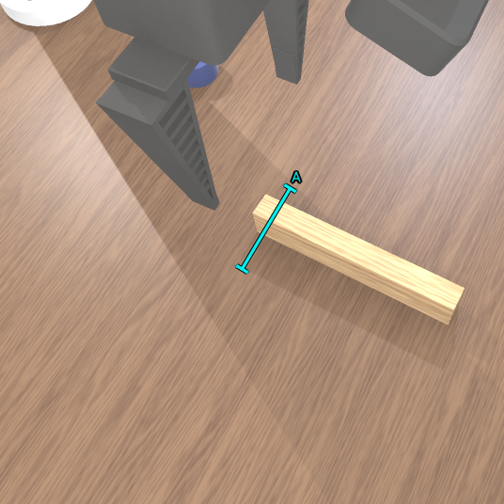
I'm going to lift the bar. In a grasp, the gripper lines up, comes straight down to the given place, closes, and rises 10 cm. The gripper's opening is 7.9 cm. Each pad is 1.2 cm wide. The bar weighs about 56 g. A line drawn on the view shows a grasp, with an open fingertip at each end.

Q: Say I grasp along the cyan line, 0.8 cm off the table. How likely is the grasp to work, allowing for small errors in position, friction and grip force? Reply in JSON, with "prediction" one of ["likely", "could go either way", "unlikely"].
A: {"prediction": "likely"}
